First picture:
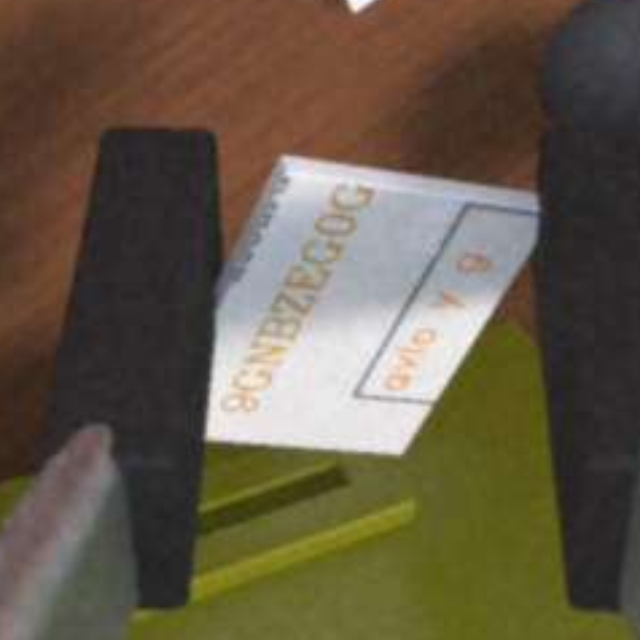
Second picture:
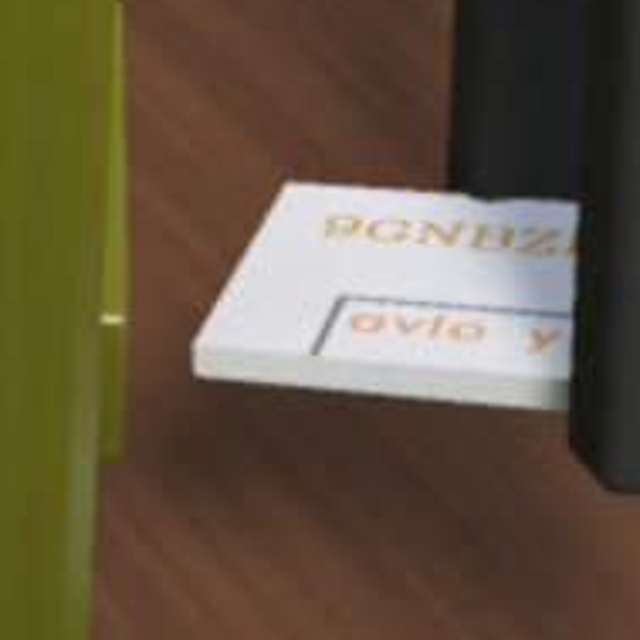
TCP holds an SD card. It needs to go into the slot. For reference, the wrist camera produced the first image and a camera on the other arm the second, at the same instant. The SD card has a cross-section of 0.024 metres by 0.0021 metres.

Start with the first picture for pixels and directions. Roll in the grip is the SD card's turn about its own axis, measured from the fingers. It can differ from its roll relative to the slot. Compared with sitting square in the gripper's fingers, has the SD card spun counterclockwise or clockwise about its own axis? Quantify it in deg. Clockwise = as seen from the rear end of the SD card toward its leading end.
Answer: 14° counterclockwise
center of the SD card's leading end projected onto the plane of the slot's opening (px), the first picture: [275, 495]
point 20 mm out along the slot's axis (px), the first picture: [228, 353]
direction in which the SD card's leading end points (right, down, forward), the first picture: [-0.38, 0.72, 0.58]
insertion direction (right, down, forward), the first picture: [-0.07, 0.79, 0.60]
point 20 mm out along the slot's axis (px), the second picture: [427, 228]
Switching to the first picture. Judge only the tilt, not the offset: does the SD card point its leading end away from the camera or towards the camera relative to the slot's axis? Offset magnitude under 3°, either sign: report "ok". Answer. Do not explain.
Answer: ok
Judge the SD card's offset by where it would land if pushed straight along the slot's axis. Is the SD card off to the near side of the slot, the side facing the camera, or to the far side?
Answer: far
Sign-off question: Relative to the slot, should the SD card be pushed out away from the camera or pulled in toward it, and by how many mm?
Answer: In toward the camera, 2.4 mm
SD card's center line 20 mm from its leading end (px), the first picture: [364, 286]
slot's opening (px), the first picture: [223, 513]
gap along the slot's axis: 7.6 mm
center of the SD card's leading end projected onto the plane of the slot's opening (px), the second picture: [122, 270]
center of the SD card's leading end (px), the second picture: [240, 274]
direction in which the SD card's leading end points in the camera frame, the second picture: [-0.92, -0.03, 0.39]
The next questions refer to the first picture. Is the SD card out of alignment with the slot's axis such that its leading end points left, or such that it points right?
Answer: left
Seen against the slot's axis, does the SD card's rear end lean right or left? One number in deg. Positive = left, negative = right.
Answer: -18
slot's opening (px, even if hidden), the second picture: [121, 218]
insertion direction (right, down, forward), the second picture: [-1.00, -0.02, 0.08]
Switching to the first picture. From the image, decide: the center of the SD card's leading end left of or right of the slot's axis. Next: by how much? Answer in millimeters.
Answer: 4.7 mm right
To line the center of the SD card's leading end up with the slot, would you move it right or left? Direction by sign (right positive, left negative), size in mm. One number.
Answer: -4.7
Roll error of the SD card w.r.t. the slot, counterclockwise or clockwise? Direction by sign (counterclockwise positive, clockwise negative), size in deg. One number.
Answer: -14
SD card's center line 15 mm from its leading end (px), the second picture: [474, 293]
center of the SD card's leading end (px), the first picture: [278, 437]
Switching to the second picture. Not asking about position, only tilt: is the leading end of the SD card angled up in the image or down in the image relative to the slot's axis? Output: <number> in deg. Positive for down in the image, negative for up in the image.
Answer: -2
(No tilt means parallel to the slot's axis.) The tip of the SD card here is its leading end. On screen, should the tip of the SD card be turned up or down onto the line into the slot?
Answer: down
